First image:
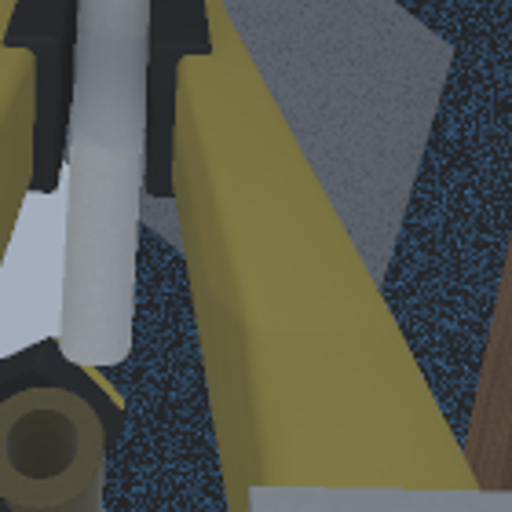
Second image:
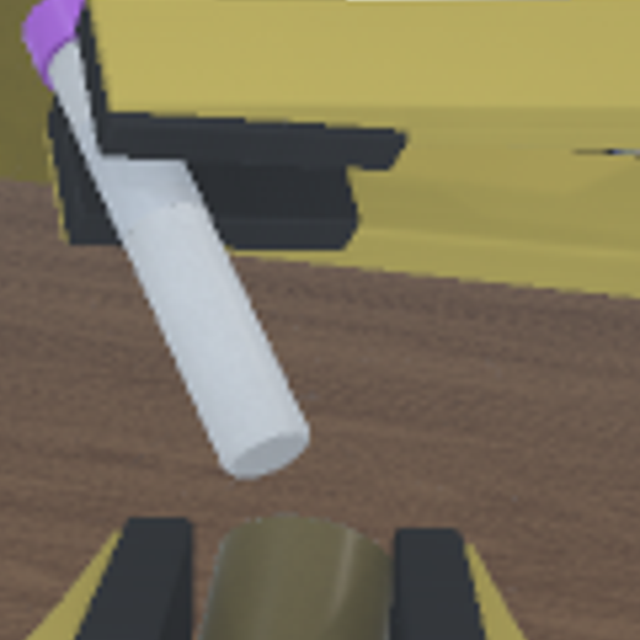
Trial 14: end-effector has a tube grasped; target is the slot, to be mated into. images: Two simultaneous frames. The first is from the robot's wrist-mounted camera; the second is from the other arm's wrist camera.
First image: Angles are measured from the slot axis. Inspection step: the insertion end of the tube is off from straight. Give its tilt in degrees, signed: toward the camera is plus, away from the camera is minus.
34°
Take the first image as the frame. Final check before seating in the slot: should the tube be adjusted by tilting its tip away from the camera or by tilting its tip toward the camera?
It should be adjusted by tilting its tip 34° away from the camera.
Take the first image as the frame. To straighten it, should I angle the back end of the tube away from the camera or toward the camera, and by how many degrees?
Toward the camera, 34 degrees
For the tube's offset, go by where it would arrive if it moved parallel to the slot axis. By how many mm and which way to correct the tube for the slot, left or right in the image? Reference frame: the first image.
7.5 mm left
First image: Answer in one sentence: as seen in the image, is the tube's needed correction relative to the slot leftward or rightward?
Its needed correction is leftward.
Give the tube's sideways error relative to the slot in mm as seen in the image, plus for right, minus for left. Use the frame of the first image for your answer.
+7.5 mm
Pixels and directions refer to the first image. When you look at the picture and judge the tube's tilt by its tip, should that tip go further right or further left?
The tip should go further right.
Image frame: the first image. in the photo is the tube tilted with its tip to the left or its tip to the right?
left
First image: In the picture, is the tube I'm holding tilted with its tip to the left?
Yes
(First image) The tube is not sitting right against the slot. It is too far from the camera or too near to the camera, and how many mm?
Too far from the camera, by 4.3 mm.
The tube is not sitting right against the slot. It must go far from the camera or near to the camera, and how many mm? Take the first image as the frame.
Near to the camera, by 4.3 mm.
